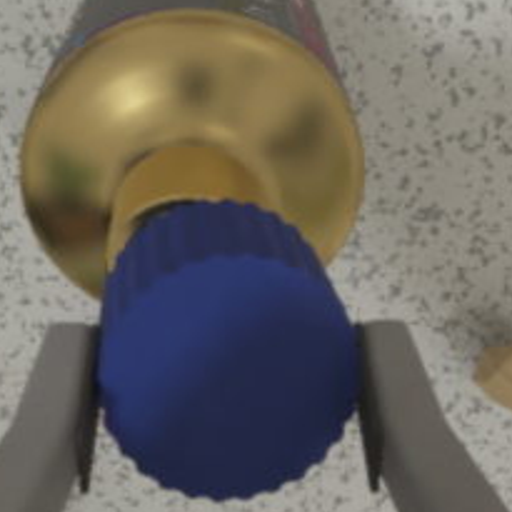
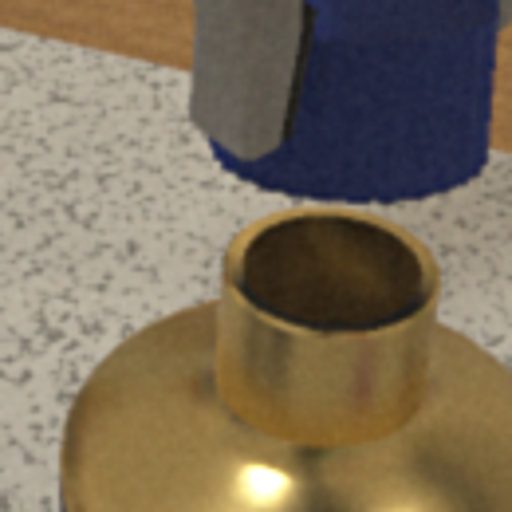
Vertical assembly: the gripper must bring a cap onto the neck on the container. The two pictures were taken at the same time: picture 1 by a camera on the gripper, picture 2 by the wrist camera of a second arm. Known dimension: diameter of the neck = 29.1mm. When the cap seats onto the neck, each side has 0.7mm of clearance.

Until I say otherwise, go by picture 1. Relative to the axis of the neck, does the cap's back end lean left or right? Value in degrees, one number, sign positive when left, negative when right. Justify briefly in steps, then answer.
Leading end at x=215, y=307
20 mm back along its center line: x=231, y=377
If it were straight, that would be at x=216, y=398
The difference has a component of 14.7 px right
At about 7.35 px/mm, that's 14.7 / 7.35 = 2.0 mm
Its back end leans asin(2.0 / 20) = 6° that way, so its leading end points left
=> -6

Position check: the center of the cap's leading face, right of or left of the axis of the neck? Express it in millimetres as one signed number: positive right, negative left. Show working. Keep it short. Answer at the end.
Leading end at x=215, y=307, neck at x=187, y=270
Gap along the axis ≈ 15.0 mm
Pushed straight on, it lands at x=215, y=254
Its miss has a component of 27.2 px right
Scale that way ≈ 5.77 px/mm
Offset = 27.2 / 5.77 = 4.7 mm
=> +4.7

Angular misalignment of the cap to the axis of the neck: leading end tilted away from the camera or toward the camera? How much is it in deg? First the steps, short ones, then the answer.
If it were straight, the cap would be seen about 36° from end-on
It's seen about 27° from end-on
Its back end leans 36 - 27 = 9° toward the camera, so its leading end points away from the camera
=> 9° away

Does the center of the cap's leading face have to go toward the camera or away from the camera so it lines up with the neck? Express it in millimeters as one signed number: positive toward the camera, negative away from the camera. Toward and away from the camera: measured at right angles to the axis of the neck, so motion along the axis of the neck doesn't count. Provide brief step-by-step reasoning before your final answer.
Picture 1: leading end at x=215, y=307, neck at x=187, y=270
Picture 2: leading end at x=349, y=148, neck at x=332, y=266
Let g be the gap along the axis, d the offset away from picture 1's camera, and s the offset to the right in picture 1
s ≈ 4.7 mm
In picture 1 it looks 5.5 mm out along the axis: 0.56 g + 0.83 d - 0.02 s = 5.5
In picture 2 it looks 15.5 mm out along the axis: 0.8 g - 0.38 d + 0.45 s = 15.5
Solving: g = 15.1 mm, d = -3.4 mm
=> -3.4
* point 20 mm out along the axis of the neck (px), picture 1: x=184, y=346
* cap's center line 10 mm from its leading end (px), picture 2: x=352, y=76
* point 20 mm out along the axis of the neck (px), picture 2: x=346, y=139
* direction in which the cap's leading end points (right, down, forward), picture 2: [-0.04, 0.87, 0.50]
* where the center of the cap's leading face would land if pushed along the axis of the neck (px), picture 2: x=339, y=241
